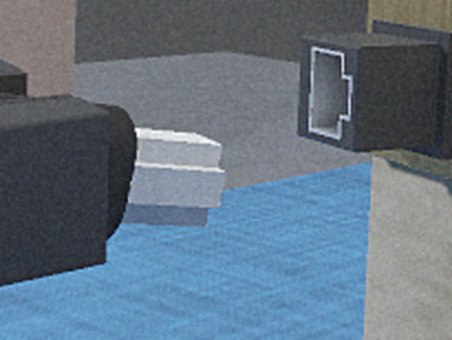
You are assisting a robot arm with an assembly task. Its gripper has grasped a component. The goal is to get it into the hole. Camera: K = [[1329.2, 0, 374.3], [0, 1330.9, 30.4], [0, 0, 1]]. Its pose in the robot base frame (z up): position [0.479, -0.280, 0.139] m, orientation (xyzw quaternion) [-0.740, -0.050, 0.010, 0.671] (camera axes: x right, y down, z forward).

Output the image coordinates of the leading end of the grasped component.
[202, 180]
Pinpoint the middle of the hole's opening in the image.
[326, 92]
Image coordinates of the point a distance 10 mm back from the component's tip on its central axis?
[141, 175]
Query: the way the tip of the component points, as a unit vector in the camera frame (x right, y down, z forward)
[0.73, 0.13, 0.67]
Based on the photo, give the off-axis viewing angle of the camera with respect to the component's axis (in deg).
55
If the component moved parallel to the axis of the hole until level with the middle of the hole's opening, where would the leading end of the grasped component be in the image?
[349, 164]
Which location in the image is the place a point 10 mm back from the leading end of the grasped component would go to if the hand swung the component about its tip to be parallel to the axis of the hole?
[138, 186]
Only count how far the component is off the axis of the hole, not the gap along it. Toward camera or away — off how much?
5 mm toward the camera.
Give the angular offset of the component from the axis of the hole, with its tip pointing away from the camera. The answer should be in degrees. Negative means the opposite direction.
5
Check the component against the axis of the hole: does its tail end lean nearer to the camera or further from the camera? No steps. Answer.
Nearer
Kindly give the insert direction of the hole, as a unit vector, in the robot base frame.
[0.73, 0.68, 0.00]
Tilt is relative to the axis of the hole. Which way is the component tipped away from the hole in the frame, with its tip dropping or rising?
dropping
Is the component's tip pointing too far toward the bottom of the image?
Yes
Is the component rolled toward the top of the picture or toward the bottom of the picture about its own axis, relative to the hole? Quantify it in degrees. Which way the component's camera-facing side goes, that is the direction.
3° down
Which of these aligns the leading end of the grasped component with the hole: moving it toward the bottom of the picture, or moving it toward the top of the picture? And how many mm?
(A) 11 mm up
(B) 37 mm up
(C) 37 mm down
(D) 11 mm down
A
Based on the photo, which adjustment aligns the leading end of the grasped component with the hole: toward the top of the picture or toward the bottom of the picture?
Up
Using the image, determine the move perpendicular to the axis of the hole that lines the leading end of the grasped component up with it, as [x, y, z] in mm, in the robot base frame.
[-4.7, 5.0, 10.0]
